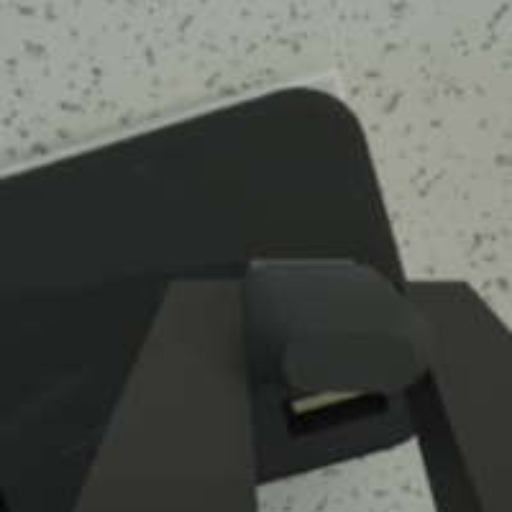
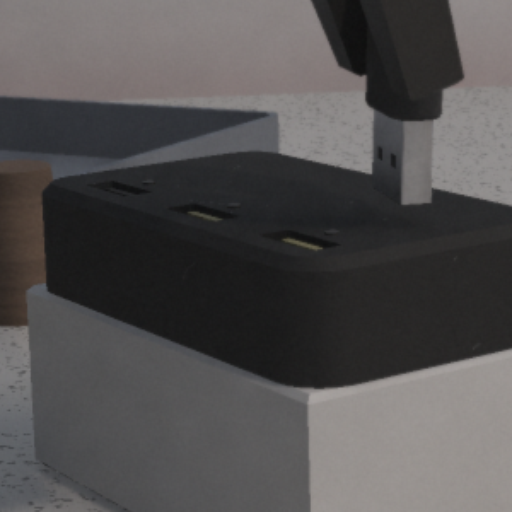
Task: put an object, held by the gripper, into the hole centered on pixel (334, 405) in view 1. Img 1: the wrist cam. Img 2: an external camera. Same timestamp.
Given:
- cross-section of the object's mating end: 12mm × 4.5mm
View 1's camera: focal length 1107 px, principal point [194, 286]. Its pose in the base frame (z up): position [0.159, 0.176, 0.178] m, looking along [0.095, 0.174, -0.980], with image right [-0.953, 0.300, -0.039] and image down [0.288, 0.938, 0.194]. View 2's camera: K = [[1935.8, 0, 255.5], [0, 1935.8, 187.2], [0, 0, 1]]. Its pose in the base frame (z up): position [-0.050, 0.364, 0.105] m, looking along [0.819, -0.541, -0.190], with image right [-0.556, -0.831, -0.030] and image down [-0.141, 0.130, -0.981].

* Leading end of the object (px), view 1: [300, 279]
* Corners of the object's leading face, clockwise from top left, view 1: [249, 259], [352, 259], [351, 298], [248, 298]
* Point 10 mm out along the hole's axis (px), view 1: [341, 432]
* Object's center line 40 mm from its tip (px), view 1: [347, 359]
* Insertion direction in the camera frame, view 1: [0.04, -0.19, 0.98]
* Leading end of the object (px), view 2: [401, 196]
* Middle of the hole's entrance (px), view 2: [299, 240]
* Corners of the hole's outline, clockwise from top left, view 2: [257, 235], [288, 229], [342, 244], [310, 250]
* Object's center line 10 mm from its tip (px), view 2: [402, 125]
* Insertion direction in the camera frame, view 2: [0.03, 0.98, 0.19]
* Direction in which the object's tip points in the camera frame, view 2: [-0.01, 0.98, 0.22]
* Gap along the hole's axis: 4 mm
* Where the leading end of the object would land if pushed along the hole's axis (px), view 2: [401, 223]
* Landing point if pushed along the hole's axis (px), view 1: [298, 273]

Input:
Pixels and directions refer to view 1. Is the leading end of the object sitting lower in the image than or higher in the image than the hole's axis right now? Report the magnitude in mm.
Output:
Higher, 16 mm

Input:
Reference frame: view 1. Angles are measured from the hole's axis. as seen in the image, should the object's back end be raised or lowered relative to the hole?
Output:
it should be lowered.

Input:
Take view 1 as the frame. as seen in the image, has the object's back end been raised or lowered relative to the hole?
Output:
it's been raised.

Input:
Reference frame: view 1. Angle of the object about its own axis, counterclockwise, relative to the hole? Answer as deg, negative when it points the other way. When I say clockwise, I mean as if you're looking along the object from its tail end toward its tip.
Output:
-17.5

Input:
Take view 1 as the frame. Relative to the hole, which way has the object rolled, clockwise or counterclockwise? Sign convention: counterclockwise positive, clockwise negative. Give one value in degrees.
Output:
-17.5

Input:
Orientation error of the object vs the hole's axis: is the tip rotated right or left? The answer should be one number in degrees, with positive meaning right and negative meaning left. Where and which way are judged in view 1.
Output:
-2.2

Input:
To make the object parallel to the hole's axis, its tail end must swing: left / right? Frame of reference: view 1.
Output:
Left
